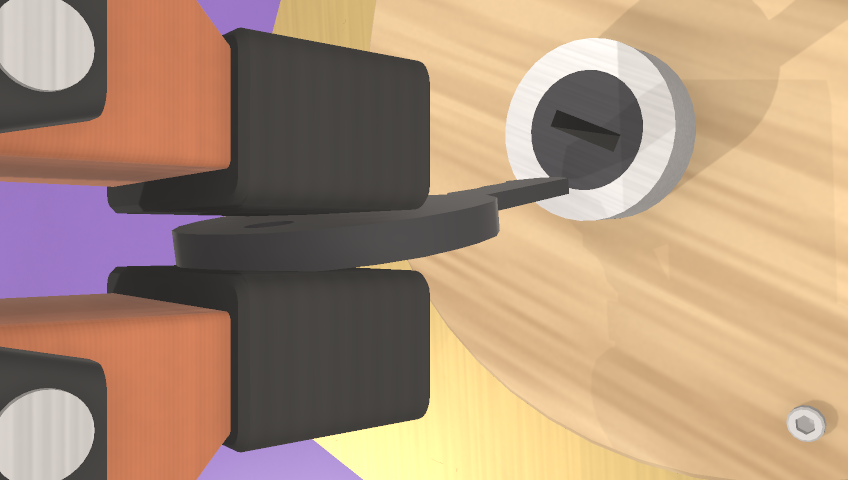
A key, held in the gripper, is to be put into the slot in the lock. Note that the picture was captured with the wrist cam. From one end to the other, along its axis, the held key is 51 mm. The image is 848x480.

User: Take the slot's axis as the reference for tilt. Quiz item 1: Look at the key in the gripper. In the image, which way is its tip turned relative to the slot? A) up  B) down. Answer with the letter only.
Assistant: A
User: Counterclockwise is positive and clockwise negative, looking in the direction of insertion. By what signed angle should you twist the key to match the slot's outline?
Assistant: -25°
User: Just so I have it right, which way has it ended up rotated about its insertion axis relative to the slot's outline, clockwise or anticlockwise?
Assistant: Anticlockwise
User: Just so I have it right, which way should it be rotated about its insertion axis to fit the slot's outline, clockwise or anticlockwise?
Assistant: Clockwise
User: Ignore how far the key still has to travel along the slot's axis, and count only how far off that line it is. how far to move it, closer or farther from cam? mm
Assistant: closer, 3.4 mm
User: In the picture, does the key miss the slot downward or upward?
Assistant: It misses downward in the picture.
